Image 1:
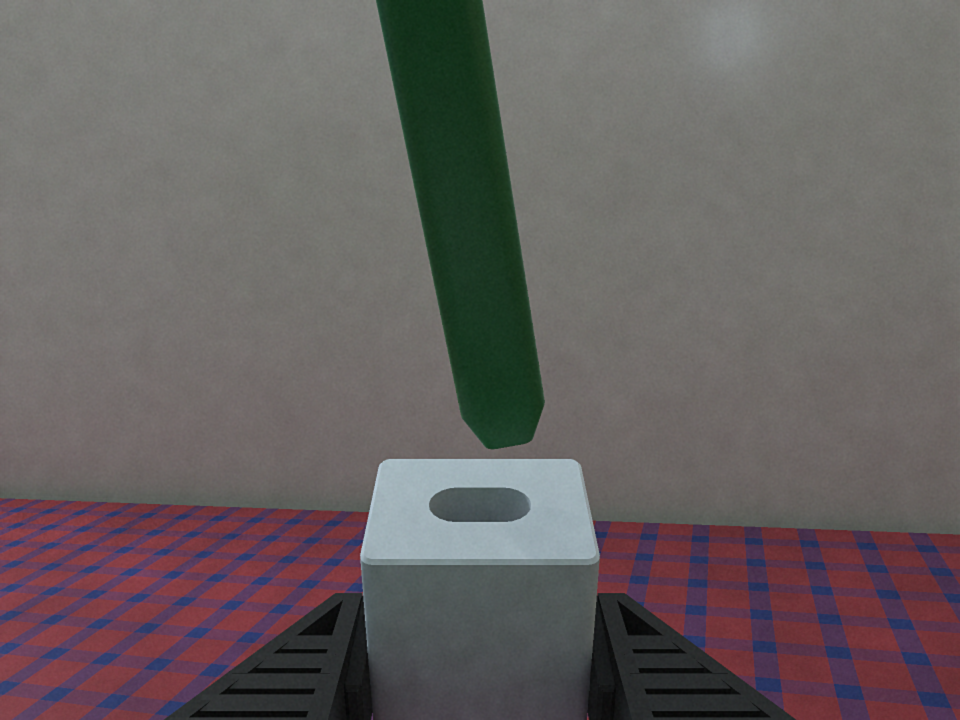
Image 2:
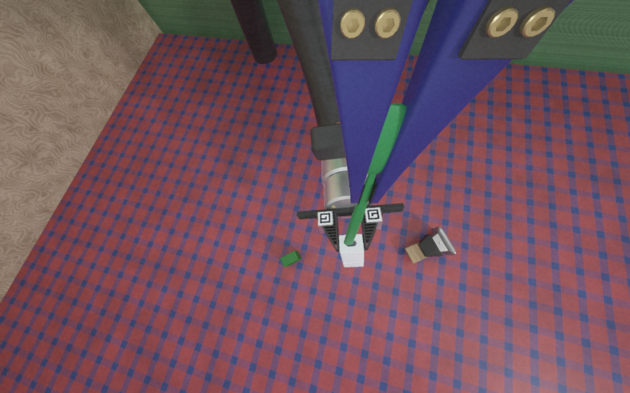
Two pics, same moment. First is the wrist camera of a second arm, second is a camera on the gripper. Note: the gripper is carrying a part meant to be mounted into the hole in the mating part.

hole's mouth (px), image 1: (480, 504)
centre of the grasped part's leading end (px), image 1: (508, 440)
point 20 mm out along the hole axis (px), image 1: (480, 335)
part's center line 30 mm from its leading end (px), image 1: (458, 163)
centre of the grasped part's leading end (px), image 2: (347, 243)
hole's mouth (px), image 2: (351, 243)
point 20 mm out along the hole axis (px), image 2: (350, 236)
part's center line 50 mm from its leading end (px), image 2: (355, 222)
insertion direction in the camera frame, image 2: [0.18, 0.54, 0.83]
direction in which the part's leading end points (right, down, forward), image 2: [0.01, 0.53, 0.85]
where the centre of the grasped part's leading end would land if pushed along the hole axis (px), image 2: (348, 245)
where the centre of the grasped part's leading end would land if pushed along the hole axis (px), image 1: (507, 491)

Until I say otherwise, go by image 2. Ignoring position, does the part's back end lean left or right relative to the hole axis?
right

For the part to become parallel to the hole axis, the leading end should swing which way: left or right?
right

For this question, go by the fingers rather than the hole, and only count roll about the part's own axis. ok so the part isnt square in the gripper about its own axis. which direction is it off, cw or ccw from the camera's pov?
ccw

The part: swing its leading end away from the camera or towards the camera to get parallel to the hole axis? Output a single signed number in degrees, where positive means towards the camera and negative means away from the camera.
+1

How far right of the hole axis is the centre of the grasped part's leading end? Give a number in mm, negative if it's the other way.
-3.2

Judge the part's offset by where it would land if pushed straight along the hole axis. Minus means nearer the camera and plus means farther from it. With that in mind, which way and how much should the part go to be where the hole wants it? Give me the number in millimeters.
+2.3 mm

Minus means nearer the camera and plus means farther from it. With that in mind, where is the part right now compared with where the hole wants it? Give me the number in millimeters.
-2.3 mm
